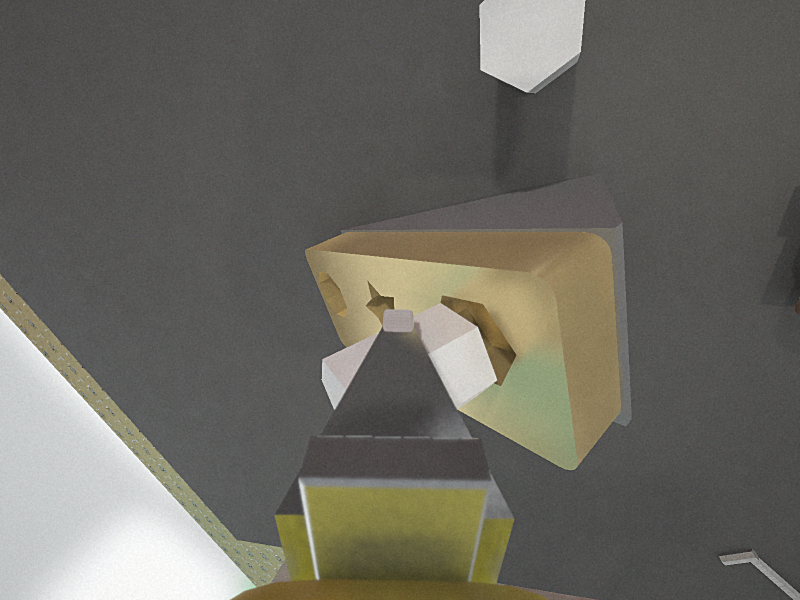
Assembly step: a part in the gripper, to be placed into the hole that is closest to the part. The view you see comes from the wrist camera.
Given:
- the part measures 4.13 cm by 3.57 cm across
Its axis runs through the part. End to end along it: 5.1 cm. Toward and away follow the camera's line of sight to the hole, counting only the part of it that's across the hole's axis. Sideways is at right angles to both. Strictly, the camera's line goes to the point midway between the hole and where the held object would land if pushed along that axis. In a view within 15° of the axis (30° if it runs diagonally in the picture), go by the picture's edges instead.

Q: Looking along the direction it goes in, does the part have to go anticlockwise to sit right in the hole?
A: Yes
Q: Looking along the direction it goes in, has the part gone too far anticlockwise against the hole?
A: No
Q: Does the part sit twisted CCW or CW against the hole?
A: It sits twisted 14° CW.
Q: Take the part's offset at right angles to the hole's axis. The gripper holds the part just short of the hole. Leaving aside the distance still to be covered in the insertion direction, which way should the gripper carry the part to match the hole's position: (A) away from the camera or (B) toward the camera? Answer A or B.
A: B
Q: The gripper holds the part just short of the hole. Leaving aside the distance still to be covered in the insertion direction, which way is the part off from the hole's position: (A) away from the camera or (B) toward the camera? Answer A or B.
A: A
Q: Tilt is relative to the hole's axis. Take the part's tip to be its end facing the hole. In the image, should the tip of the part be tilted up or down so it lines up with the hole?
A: up
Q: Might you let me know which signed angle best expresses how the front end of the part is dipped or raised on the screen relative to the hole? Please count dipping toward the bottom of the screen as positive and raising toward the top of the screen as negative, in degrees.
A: +6°
